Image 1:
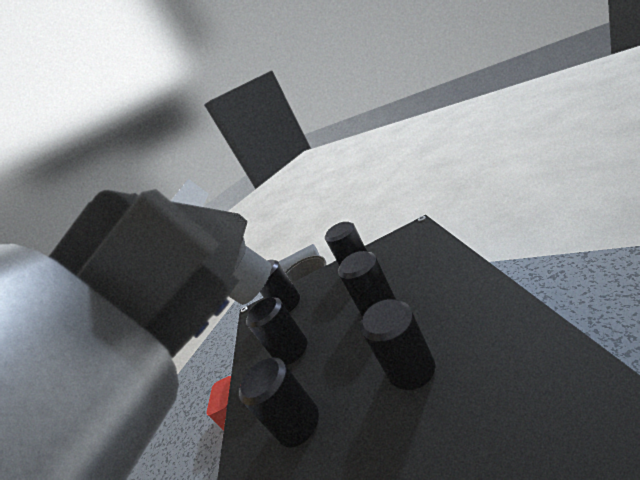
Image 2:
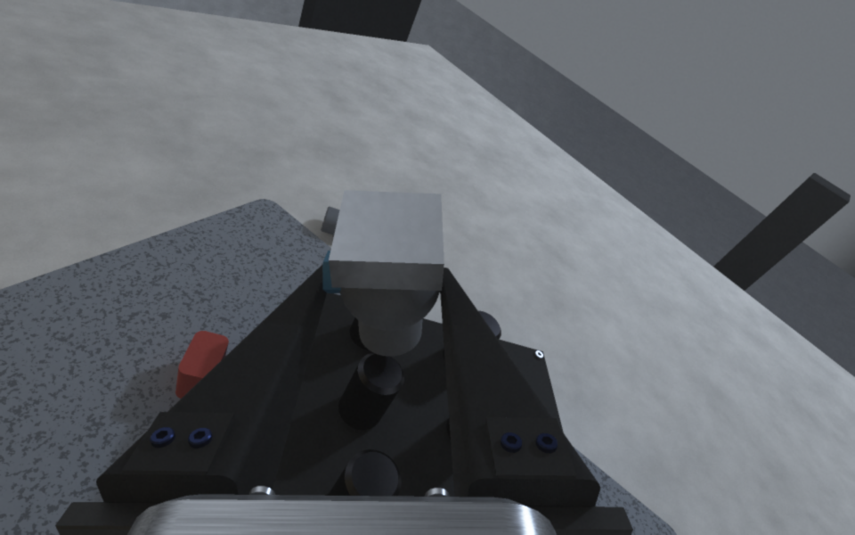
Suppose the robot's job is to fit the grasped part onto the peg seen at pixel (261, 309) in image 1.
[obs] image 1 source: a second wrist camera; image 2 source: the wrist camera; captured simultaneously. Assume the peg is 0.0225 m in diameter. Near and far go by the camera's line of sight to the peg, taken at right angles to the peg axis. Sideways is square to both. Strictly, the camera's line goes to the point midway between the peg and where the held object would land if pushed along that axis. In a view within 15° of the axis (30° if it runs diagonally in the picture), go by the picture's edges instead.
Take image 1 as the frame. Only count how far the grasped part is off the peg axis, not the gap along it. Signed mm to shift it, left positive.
6 mm
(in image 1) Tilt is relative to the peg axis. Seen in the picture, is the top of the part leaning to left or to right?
left
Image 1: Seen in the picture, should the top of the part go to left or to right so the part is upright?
right
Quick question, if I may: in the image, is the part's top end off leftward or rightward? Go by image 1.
It is off 19° leftward.
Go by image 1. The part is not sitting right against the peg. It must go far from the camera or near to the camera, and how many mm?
Near to the camera, by 16 mm.
